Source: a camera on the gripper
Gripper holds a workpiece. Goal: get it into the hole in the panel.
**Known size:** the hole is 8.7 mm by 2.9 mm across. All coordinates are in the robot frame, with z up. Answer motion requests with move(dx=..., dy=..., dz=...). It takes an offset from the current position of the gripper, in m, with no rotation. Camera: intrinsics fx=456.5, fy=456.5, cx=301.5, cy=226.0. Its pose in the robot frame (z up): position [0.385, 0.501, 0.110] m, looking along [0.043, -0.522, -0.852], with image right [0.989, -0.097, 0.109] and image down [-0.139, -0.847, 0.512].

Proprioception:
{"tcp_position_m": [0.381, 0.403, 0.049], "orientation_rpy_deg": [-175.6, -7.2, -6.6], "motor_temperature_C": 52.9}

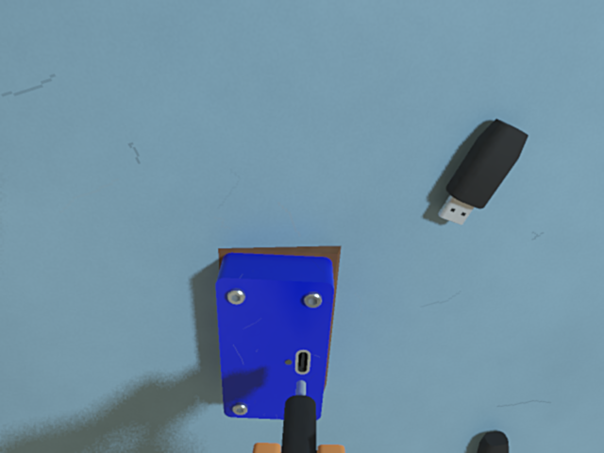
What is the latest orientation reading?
[-175.6, -7.2, -6.6]

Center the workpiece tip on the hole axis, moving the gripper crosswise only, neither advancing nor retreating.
move(dx=0.000, dy=-0.002, dz=0.000)

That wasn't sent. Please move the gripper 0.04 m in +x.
move(dx=0.040, dy=0.000, dz=0.000)
